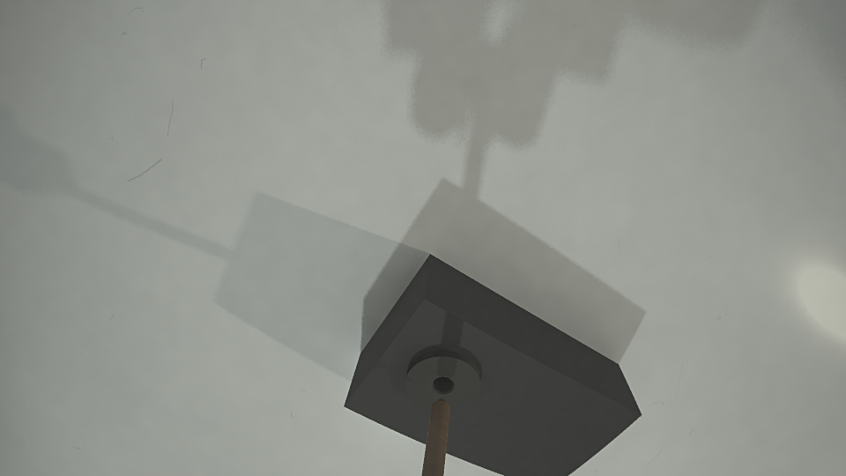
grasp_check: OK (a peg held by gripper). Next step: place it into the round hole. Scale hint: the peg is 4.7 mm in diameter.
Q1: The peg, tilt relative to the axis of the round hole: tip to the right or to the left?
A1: Right

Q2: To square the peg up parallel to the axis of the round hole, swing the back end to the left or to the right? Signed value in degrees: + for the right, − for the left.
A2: +2

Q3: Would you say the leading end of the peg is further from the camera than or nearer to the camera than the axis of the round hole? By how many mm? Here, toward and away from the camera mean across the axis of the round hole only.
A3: 1 mm further

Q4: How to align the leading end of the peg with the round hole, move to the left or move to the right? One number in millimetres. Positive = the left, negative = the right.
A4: 0

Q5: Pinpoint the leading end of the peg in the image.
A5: (441, 399)

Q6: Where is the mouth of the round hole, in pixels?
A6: (442, 385)

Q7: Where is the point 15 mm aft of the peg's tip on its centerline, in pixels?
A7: (436, 443)

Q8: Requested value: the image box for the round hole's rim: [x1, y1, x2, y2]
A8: [432, 378, 453, 393]

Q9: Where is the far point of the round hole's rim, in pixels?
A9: (442, 393)

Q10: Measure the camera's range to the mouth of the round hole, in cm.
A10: 11.4 cm

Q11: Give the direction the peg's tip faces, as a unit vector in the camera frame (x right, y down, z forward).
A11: [0.11, -0.38, 0.92]

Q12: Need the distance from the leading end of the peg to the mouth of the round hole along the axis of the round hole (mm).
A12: 4

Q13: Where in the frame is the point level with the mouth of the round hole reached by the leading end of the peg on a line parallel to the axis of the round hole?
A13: (441, 388)

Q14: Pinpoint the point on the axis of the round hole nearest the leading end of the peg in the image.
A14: (442, 396)
